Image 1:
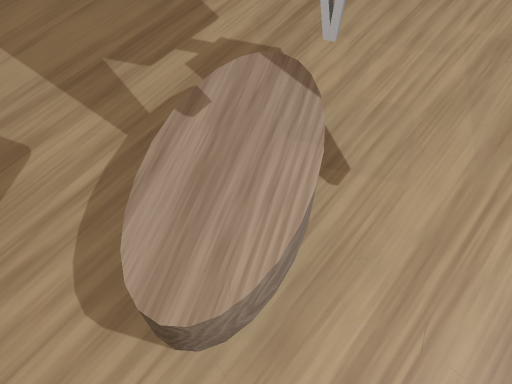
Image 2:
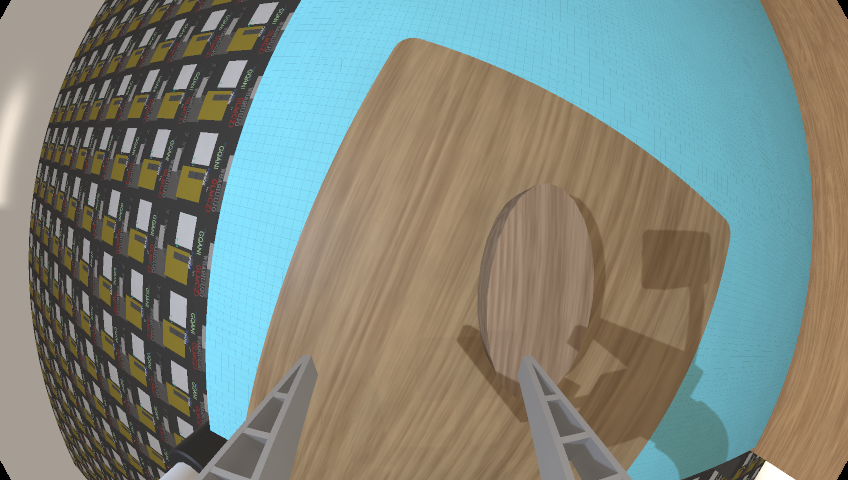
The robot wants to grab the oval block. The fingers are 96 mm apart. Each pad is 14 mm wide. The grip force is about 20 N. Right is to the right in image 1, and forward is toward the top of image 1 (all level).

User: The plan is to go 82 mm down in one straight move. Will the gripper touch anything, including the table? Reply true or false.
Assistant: true
